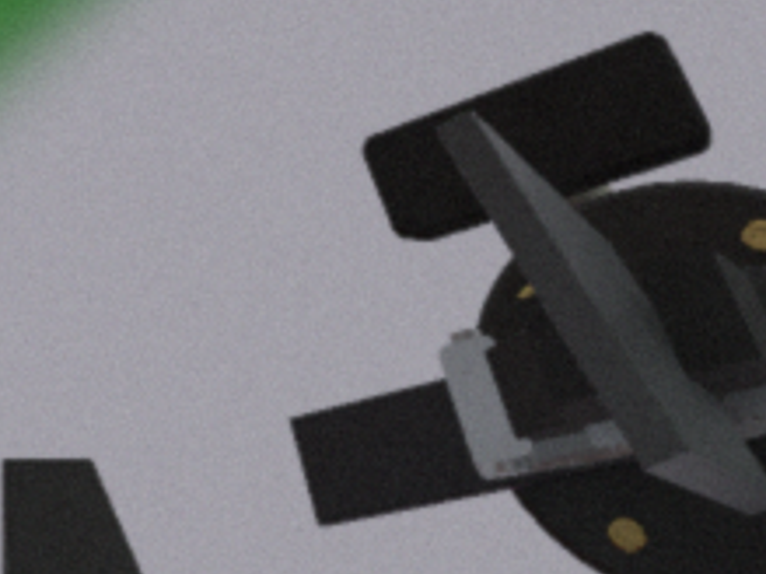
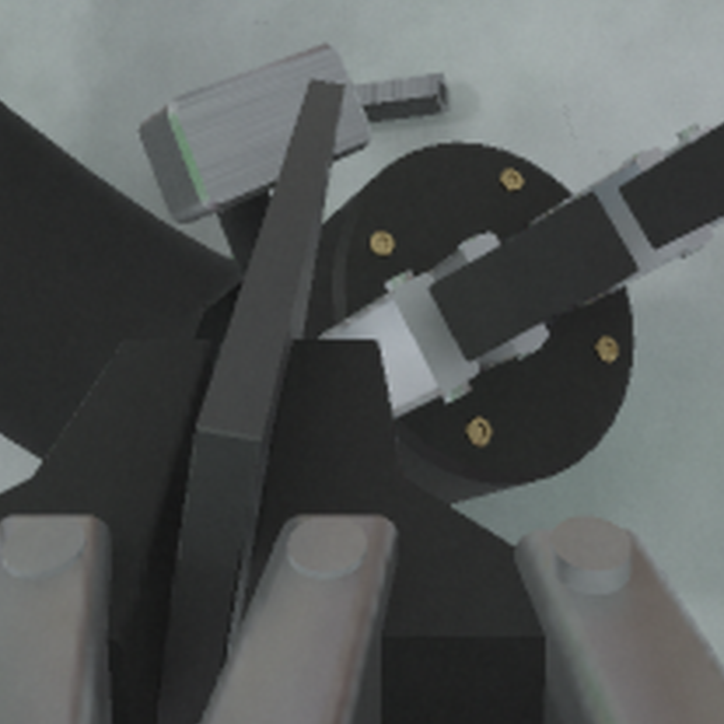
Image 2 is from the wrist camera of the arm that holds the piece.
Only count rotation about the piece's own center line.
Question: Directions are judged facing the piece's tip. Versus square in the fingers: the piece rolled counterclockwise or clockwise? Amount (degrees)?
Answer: counterclockwise, 10 deg
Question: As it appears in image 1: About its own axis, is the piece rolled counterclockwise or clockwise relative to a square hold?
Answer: counterclockwise
